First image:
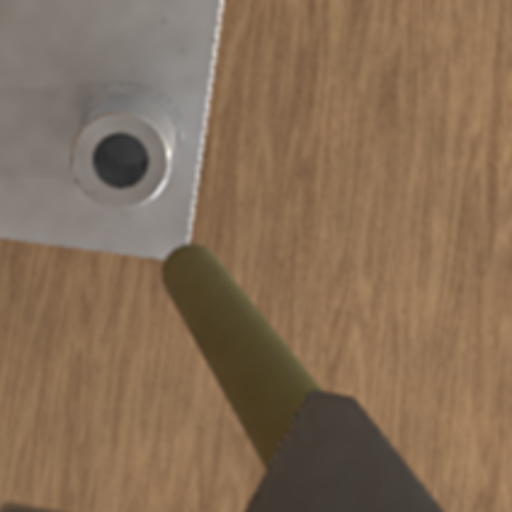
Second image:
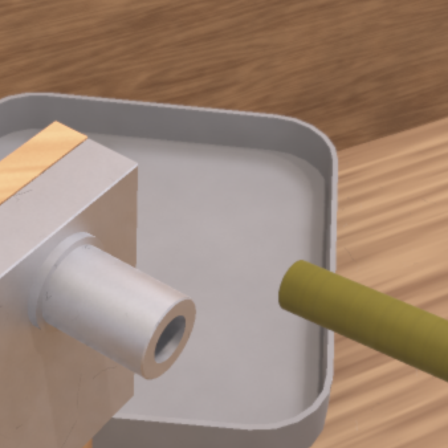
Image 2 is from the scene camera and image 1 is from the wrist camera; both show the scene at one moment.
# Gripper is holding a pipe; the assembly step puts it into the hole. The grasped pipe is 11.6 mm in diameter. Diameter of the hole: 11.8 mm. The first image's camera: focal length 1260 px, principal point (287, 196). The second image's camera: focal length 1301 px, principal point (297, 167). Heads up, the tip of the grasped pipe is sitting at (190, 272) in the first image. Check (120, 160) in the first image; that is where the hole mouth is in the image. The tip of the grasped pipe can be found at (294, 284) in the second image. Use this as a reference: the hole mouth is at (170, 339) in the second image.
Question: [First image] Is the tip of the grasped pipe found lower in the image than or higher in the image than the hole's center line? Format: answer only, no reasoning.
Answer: lower

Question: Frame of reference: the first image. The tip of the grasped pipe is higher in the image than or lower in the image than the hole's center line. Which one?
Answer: lower

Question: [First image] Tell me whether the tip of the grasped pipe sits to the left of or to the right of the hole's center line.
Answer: right

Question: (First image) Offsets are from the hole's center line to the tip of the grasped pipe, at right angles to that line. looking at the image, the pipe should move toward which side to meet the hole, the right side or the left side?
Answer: the left side

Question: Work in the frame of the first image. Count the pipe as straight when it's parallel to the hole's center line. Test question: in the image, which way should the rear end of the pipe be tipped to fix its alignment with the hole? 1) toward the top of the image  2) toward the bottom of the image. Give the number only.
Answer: 2

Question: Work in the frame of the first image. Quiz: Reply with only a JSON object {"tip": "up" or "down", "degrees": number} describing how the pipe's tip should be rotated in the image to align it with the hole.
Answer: {"tip": "up", "degrees": 2}

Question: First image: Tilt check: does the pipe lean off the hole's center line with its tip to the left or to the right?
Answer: left

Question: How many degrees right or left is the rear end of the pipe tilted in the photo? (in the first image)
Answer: 10° right.
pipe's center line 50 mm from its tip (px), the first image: (239, 344)
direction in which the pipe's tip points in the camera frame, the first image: [-0.22, -0.17, 0.96]
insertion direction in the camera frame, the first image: [-0.05, -0.21, 0.98]
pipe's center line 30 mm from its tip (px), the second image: (412, 335)
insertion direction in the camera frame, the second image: [-0.84, -0.40, 0.36]
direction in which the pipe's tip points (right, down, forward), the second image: [-0.81, -0.30, 0.50]
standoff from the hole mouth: 21 mm
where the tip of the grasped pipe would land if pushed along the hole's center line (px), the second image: (214, 244)
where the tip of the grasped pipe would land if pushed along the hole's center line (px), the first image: (192, 245)
